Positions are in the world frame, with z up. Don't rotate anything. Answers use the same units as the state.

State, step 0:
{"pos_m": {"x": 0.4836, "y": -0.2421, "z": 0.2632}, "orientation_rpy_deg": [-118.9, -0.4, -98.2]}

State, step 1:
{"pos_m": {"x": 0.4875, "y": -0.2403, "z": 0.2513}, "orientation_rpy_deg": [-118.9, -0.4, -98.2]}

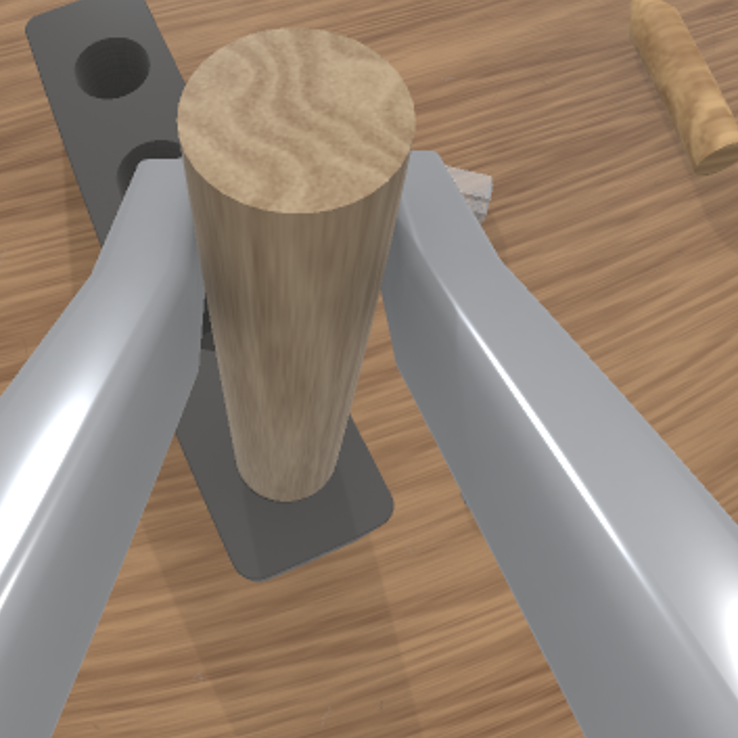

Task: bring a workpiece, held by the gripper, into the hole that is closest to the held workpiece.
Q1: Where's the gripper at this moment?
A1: {"x": 0.4875, "y": -0.2403, "z": 0.2513}

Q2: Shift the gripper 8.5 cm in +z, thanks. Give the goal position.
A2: {"x": 0.4875, "y": -0.2403, "z": 0.3363}
